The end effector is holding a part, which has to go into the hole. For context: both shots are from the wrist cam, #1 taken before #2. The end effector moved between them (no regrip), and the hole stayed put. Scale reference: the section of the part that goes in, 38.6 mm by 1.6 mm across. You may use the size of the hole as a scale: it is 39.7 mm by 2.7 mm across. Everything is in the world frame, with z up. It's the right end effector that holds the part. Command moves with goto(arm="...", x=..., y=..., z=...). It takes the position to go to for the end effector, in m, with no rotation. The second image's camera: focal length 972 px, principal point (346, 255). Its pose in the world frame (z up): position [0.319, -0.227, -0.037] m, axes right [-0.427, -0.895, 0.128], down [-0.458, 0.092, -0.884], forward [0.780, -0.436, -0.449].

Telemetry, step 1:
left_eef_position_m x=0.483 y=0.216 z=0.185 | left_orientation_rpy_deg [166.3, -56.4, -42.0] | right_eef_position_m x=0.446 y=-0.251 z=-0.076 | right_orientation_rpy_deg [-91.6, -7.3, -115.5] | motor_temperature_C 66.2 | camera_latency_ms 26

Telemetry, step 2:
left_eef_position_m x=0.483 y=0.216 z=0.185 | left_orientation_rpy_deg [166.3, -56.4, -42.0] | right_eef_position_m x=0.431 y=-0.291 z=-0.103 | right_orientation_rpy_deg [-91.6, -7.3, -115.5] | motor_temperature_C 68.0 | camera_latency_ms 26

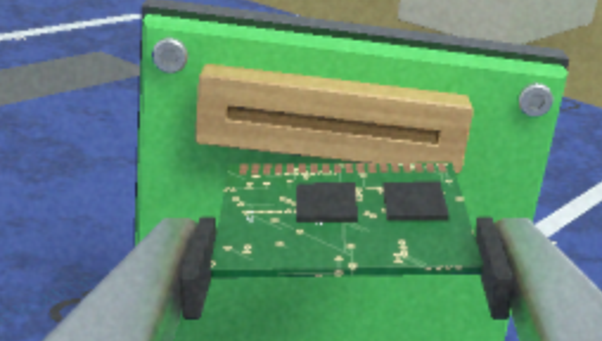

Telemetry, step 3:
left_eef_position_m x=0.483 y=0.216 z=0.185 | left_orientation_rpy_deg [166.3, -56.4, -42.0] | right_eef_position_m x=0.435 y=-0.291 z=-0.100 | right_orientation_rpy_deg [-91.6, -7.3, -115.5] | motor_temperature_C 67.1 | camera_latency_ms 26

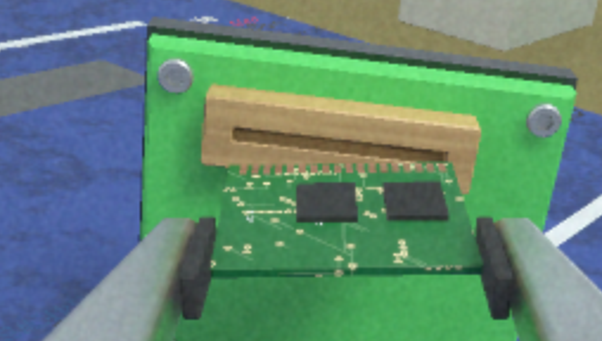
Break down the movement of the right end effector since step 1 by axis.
x=-0.011 y=-0.040 z=-0.024

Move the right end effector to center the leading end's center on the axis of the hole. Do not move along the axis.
goto(arm="right", x=0.435, y=-0.291, z=-0.100)
